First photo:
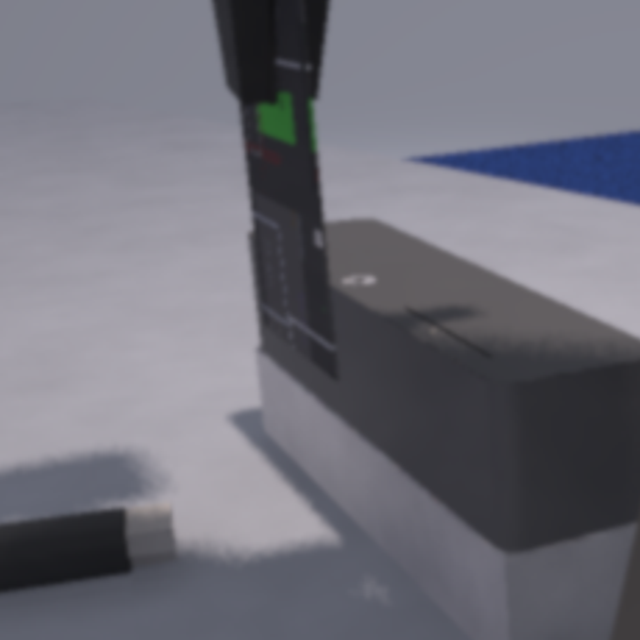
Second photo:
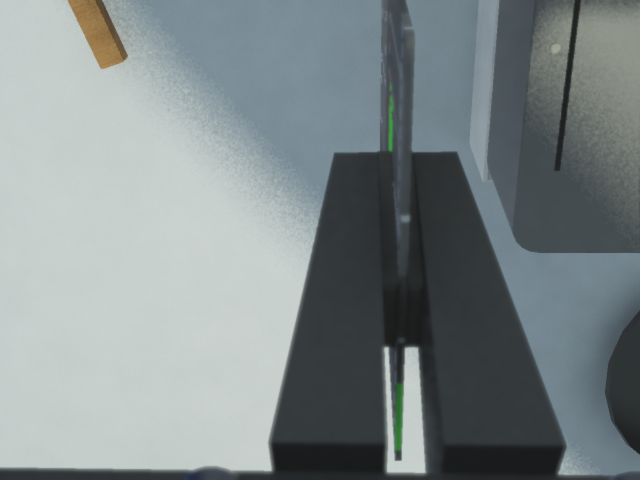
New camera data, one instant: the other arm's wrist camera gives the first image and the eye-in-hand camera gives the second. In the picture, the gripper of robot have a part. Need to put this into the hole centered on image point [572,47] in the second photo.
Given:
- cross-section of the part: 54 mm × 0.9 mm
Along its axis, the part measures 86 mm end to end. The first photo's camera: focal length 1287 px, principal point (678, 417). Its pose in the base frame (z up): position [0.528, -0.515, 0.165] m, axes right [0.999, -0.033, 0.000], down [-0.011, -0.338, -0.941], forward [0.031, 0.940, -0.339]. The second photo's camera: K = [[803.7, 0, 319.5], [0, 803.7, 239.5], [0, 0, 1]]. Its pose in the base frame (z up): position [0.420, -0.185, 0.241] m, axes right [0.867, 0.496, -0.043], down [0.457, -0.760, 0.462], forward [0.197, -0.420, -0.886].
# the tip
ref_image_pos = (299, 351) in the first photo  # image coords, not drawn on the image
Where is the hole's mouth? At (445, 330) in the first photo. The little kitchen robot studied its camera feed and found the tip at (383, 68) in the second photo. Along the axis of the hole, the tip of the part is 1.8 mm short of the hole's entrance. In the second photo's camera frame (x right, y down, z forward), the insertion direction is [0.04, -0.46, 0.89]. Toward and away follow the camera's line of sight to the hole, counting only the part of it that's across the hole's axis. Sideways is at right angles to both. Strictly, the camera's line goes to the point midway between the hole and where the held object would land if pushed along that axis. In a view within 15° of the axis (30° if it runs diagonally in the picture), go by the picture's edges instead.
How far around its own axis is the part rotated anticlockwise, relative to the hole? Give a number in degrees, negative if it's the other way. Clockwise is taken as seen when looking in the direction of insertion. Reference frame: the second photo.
0
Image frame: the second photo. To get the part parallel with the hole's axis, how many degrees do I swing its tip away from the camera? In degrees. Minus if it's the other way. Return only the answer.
0
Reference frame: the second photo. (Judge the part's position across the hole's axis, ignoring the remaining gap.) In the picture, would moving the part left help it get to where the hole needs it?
No
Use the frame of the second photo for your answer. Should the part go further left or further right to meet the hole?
right
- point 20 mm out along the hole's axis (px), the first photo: (440, 253)
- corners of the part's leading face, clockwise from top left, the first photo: (265, 326), (269, 326), (337, 378), (333, 379)
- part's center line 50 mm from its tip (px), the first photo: (276, 136)
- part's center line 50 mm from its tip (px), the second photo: (391, 158)
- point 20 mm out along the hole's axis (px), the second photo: (597, 75)
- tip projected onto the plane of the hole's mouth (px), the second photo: (382, 66)
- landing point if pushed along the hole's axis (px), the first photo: (299, 358)
